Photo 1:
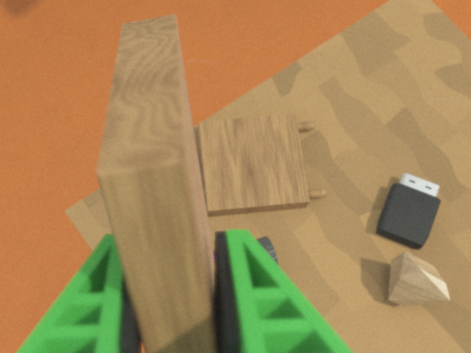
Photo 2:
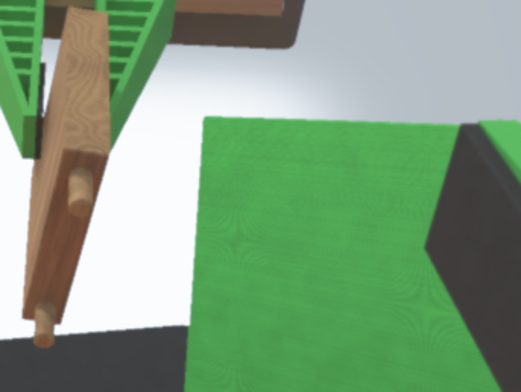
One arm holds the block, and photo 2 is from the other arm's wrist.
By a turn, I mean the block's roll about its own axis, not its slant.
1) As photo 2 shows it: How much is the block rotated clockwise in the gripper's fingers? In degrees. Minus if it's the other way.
+8

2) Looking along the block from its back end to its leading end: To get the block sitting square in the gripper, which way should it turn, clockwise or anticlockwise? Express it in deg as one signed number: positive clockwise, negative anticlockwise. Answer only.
+8

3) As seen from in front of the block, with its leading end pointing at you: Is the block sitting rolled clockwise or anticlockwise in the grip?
Clockwise

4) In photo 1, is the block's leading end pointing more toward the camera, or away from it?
Away

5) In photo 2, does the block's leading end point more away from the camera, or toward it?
Toward
